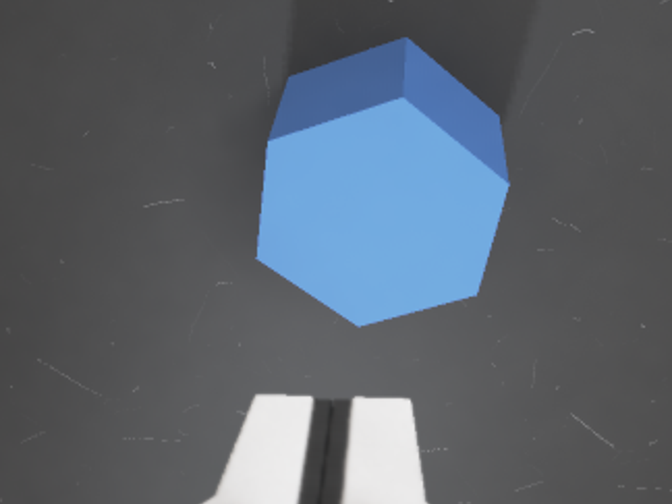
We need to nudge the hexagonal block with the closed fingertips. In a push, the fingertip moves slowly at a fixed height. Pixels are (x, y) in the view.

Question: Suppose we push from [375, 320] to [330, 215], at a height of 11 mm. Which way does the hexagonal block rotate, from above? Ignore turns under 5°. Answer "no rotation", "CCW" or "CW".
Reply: CW

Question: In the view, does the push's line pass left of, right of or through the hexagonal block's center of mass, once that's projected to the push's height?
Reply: Left of it

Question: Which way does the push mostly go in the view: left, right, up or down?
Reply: up
